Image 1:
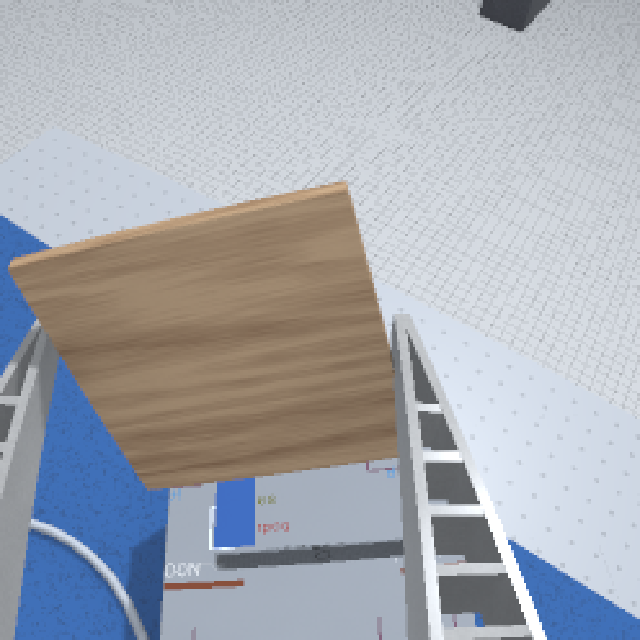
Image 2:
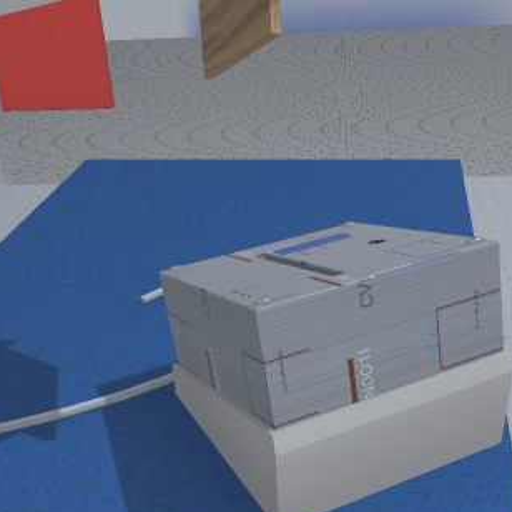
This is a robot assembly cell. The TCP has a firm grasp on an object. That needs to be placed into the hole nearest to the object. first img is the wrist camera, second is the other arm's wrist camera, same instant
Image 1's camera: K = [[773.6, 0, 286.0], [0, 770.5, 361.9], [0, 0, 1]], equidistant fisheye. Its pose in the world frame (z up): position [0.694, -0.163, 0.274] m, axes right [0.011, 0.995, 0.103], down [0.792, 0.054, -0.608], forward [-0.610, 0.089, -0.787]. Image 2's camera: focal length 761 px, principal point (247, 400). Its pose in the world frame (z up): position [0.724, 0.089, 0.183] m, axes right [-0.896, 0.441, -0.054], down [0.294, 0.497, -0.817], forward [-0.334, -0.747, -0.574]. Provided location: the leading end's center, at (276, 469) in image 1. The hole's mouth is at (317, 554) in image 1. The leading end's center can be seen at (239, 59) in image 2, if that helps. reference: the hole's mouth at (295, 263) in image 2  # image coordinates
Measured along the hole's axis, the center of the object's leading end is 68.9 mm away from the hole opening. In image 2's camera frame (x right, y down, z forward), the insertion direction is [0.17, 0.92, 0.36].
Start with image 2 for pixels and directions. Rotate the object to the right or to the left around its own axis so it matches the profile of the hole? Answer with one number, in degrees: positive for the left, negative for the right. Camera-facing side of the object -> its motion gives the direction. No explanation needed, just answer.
-1
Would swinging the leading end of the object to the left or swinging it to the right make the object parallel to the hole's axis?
Right
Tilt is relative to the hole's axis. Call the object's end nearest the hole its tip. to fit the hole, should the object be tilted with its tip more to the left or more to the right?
right
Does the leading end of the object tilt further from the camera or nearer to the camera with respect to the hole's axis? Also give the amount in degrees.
Nearer, 10 degrees
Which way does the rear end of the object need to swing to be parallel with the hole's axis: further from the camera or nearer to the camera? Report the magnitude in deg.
Nearer, 10 degrees
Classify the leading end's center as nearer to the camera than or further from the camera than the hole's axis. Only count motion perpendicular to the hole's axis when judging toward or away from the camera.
Nearer
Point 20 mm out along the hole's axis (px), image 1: (308, 526)
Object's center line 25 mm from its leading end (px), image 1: (239, 390)
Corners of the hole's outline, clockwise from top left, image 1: (217, 554), (420, 537), (422, 553), (216, 569)
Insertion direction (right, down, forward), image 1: [0.16, 0.60, 0.78]
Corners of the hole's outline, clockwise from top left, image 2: (253, 256), (265, 253), (346, 272), (333, 276)
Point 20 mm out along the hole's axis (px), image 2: (287, 206)
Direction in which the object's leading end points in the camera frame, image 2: [0.07, 0.98, 0.21]
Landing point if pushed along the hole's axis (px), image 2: (272, 269)
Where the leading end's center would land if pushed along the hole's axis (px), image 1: (316, 584)
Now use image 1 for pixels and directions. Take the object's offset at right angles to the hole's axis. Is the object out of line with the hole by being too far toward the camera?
Yes
